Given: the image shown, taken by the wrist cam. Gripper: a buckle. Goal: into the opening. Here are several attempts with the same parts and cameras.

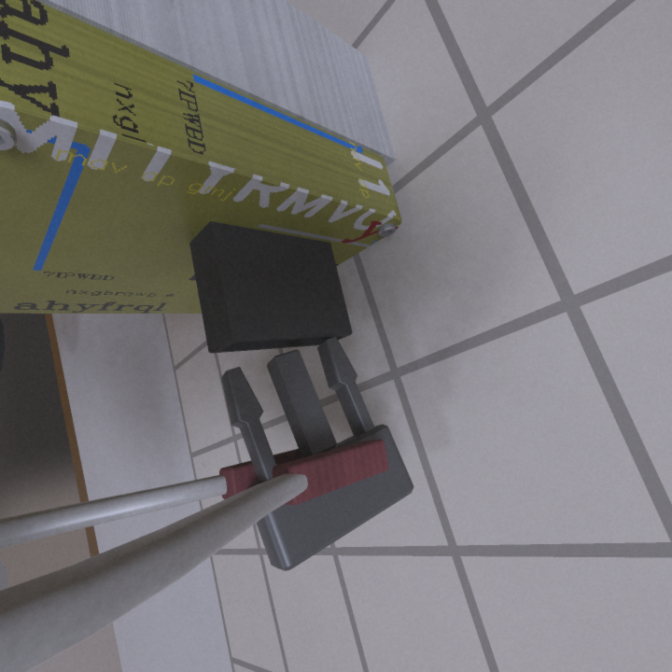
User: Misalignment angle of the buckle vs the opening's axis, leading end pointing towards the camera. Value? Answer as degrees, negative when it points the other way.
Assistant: -1.1

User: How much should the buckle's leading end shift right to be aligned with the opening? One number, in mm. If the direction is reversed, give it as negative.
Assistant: 2.1
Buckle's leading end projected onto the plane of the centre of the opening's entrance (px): (279, 343)

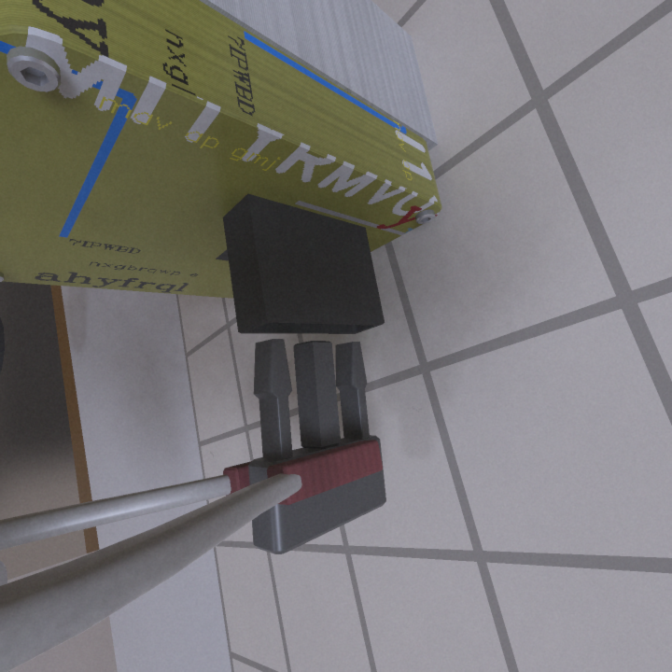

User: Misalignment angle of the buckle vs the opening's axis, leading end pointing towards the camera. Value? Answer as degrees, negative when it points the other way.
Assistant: 3.2

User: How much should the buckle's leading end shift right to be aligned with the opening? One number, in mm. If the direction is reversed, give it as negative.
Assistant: 2.1
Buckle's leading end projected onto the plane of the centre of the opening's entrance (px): (310, 331)

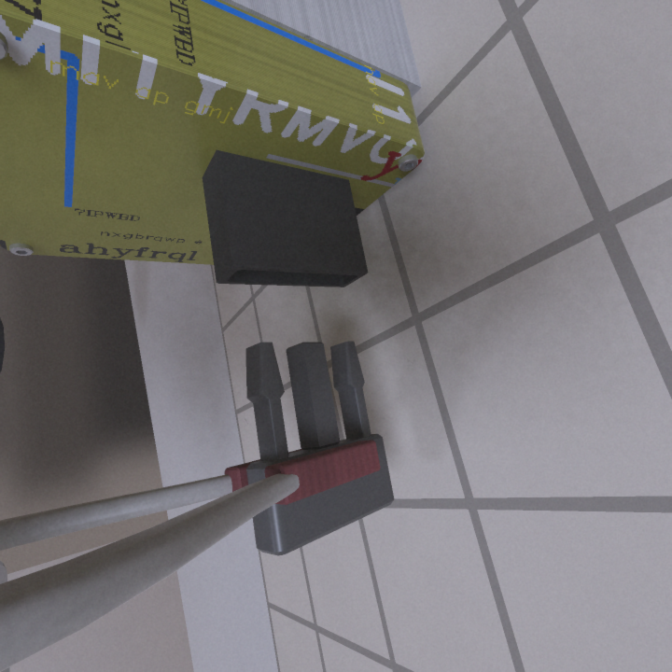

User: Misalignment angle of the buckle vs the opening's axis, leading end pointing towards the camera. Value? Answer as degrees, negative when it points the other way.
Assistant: -0.4

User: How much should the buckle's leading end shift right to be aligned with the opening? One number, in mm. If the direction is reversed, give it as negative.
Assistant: 1.1
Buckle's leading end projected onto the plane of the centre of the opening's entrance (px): (293, 281)

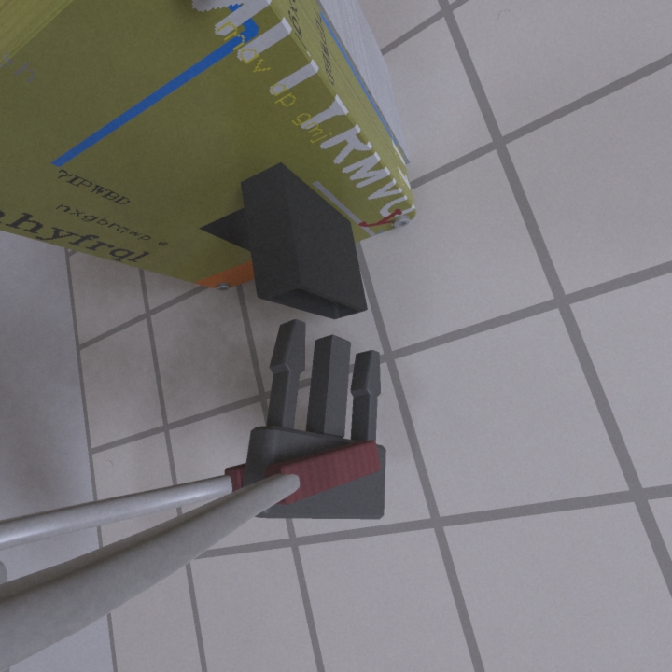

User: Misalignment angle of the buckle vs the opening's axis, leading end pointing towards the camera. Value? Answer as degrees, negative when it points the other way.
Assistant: -10.6

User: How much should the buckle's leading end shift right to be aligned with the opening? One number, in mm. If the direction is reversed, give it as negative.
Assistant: -1.6
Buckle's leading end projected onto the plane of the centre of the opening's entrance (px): (327, 309)

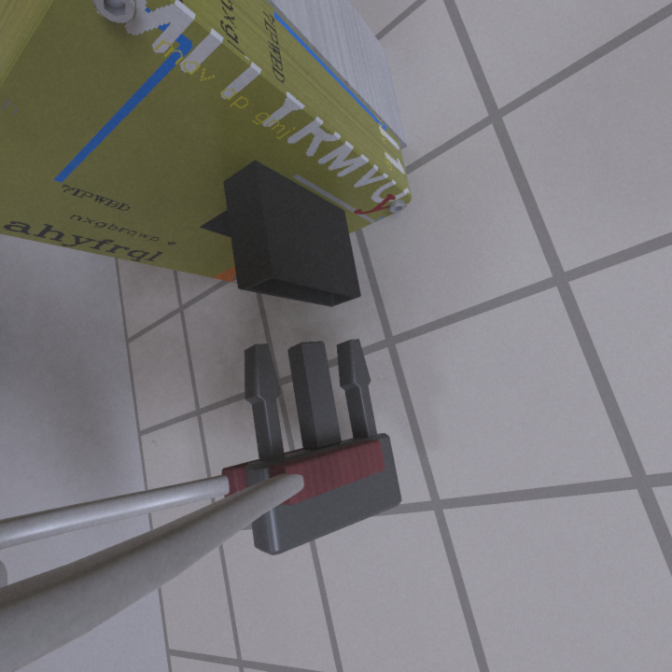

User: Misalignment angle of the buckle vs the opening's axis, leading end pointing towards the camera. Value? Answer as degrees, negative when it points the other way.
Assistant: 0.0

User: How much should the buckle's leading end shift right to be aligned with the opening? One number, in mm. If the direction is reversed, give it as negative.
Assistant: 2.6
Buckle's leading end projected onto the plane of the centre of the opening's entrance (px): (296, 290)

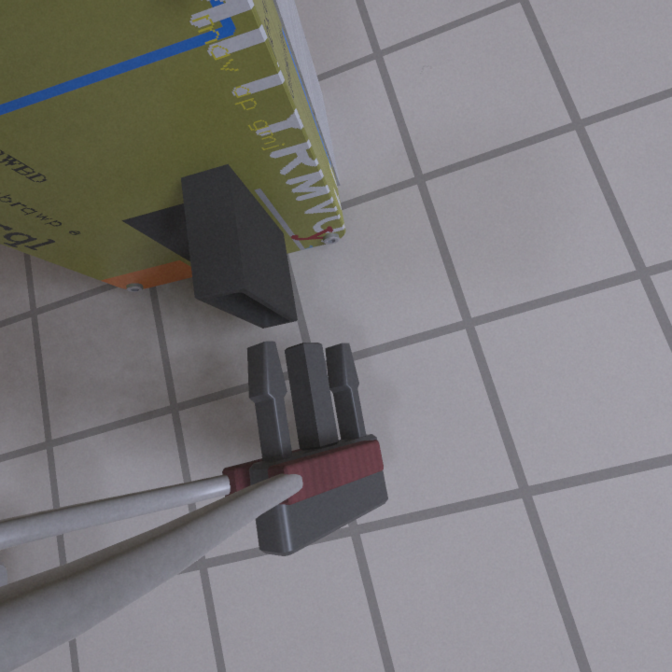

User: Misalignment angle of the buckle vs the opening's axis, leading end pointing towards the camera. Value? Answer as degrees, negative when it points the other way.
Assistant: 0.0

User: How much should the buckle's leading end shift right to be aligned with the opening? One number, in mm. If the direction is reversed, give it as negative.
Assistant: -10.7
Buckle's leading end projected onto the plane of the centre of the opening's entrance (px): (296, 306)

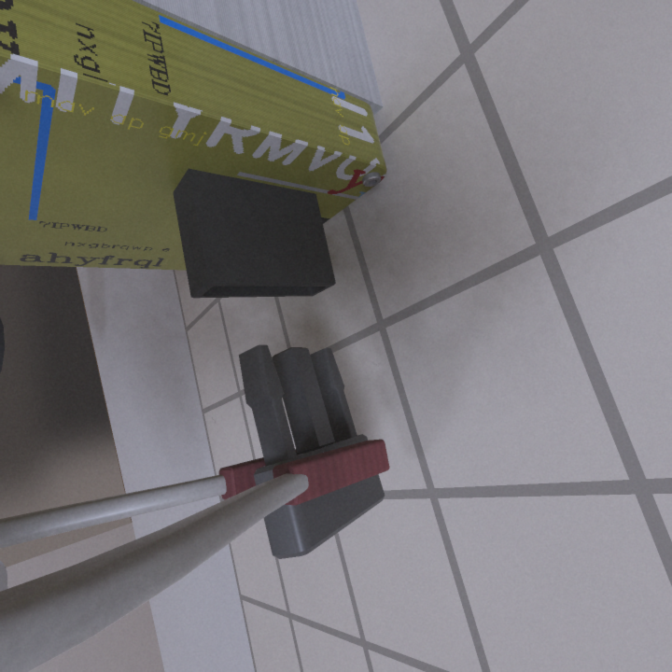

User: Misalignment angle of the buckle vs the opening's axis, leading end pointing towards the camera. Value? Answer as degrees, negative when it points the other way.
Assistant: -6.6

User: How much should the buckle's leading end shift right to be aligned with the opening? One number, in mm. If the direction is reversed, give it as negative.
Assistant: -2.2
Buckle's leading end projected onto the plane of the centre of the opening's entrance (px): (276, 287)

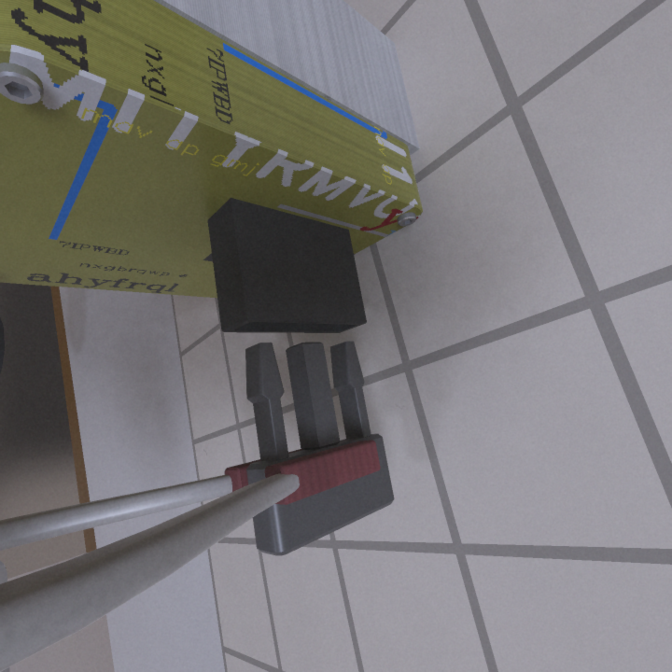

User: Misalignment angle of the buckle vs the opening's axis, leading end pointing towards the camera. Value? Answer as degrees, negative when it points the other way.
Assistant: 0.0

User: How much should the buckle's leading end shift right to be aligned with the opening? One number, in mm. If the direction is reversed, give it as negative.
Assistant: 0.0
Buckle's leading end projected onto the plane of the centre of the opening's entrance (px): (301, 327)
